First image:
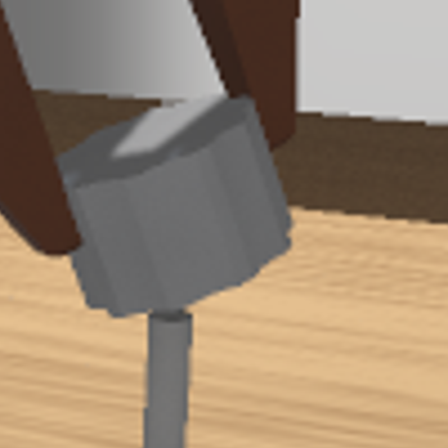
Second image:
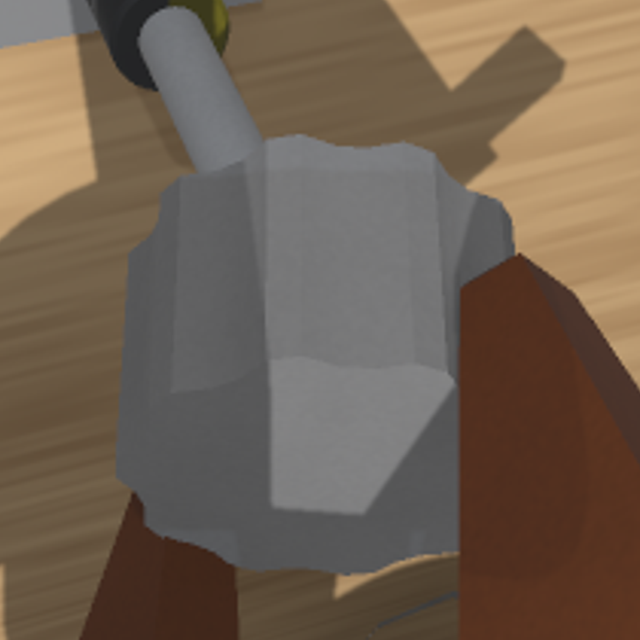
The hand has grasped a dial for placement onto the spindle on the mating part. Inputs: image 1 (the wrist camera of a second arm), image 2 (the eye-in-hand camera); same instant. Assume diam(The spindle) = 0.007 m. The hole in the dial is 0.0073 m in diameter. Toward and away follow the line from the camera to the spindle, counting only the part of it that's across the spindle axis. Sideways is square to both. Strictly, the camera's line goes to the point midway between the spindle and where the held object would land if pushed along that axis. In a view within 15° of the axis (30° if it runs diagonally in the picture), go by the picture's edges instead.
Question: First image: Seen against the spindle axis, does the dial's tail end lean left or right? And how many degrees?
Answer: 20° left

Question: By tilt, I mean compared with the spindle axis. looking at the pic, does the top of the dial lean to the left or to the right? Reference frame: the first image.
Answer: left

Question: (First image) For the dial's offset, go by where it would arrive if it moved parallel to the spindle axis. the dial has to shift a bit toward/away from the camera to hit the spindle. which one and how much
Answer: away, 1.8 mm

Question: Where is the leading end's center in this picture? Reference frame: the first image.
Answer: [190, 264]

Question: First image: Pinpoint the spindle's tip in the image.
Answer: [170, 314]

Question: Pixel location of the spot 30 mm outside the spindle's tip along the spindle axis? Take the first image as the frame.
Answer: [177, 126]

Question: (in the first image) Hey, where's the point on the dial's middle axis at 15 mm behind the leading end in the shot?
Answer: [159, 176]

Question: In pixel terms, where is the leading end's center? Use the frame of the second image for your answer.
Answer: [323, 276]

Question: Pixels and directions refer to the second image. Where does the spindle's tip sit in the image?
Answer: [259, 214]

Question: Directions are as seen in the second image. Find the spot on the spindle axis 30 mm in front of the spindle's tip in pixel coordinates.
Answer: [374, 446]

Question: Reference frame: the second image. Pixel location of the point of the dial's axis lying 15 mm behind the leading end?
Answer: [325, 418]

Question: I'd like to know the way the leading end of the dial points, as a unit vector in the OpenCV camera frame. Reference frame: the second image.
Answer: [0.00, -0.89, 0.45]

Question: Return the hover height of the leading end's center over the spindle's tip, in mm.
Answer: 8.8

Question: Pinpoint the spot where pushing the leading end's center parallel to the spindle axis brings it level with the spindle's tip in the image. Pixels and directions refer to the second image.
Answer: [292, 215]

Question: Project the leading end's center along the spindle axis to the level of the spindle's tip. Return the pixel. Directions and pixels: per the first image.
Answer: [187, 319]

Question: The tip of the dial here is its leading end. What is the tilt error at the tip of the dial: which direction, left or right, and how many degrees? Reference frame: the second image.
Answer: Right, 21°

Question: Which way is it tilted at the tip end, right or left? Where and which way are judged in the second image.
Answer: right
